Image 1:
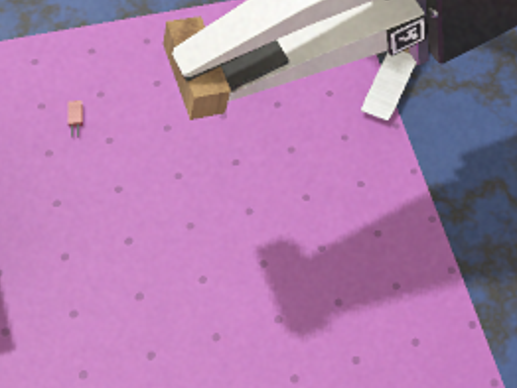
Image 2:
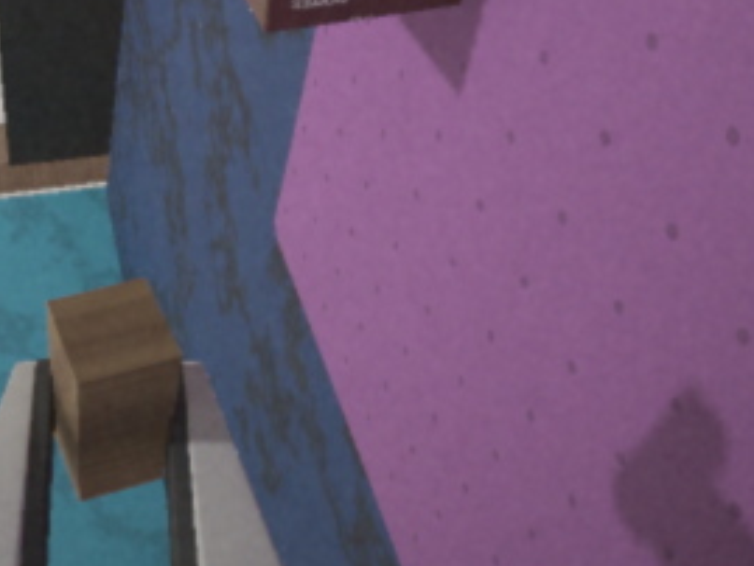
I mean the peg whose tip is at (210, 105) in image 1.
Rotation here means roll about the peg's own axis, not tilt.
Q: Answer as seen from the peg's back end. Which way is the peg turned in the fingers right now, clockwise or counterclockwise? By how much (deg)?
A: Counterclockwise, 19°

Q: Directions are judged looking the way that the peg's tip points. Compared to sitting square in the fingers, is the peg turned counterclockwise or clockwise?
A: Counterclockwise

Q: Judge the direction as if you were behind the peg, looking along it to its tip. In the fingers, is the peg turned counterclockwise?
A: Yes

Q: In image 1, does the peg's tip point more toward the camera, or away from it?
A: Toward

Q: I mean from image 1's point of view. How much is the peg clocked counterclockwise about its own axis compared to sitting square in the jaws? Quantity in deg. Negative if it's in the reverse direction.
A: -19
